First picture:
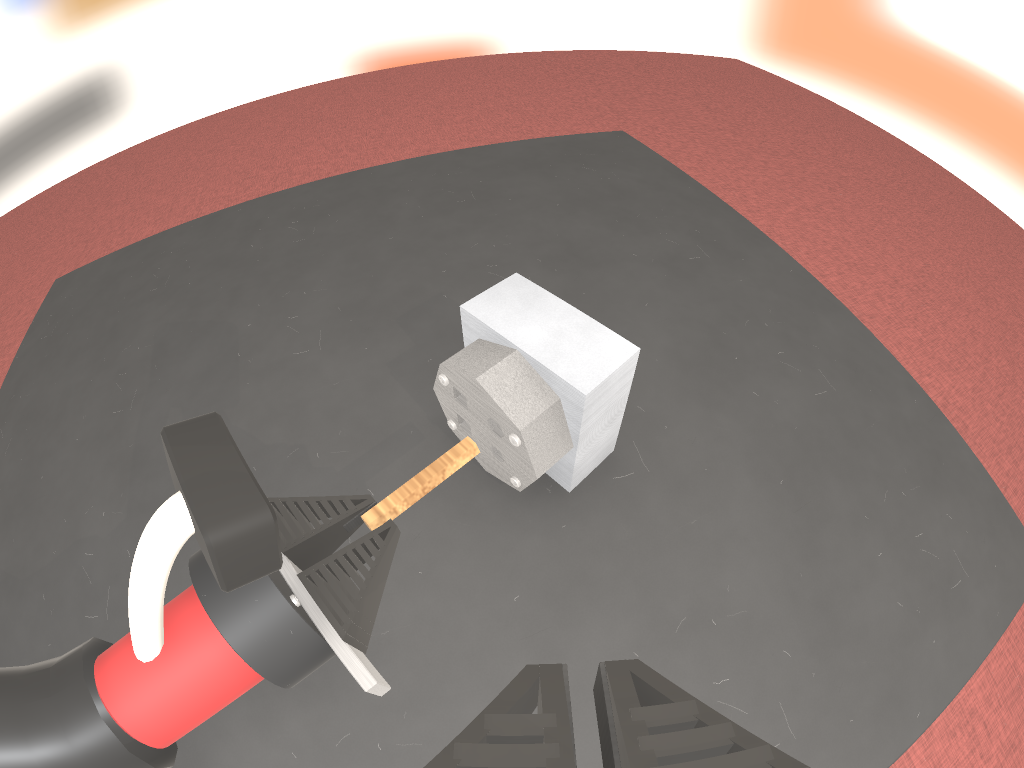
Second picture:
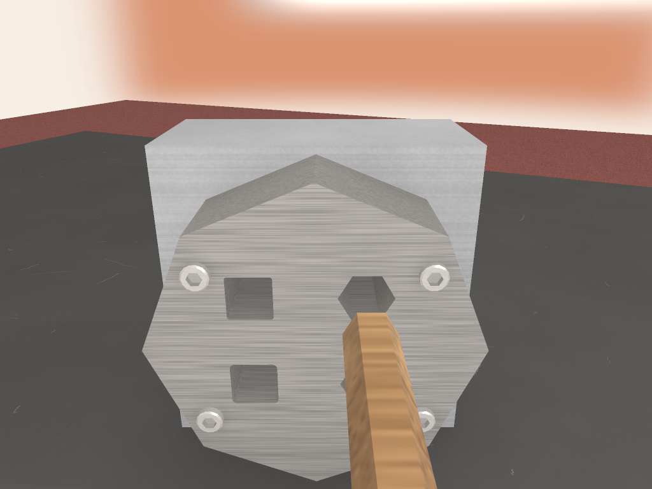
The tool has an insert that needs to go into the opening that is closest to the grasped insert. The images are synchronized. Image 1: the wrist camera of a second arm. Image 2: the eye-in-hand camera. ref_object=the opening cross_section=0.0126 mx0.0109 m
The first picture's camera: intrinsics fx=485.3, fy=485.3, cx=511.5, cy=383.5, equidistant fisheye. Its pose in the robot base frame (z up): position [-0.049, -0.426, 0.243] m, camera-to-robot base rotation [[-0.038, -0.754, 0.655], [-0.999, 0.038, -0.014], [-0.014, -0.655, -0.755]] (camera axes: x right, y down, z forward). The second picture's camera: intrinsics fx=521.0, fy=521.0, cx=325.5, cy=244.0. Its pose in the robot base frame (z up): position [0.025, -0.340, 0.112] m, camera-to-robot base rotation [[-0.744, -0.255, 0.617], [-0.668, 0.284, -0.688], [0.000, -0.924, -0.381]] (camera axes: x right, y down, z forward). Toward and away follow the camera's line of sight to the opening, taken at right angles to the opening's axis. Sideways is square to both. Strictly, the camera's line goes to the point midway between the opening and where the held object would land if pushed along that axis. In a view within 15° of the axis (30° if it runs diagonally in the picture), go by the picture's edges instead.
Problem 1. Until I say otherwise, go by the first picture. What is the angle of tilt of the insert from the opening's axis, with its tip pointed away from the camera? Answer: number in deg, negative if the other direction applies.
1

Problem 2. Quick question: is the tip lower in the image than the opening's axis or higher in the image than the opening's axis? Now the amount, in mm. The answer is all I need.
0 mm

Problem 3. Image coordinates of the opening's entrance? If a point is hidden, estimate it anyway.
(495, 428)

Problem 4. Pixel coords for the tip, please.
(472, 445)

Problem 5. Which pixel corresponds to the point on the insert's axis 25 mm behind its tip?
(430, 477)

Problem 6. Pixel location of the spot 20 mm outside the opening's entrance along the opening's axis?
(463, 453)

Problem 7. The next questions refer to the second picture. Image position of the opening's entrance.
(366, 298)

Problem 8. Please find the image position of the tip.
(370, 334)

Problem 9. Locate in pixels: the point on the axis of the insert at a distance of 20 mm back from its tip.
(381, 401)

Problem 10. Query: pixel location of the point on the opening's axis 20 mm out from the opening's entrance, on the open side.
(374, 351)

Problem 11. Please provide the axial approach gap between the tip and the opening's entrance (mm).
14

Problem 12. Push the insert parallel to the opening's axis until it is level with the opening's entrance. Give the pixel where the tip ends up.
(365, 299)

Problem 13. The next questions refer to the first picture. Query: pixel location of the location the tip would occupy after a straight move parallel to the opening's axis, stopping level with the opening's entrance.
(494, 427)

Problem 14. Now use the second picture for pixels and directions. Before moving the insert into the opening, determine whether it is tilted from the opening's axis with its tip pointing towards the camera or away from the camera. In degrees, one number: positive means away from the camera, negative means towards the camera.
1
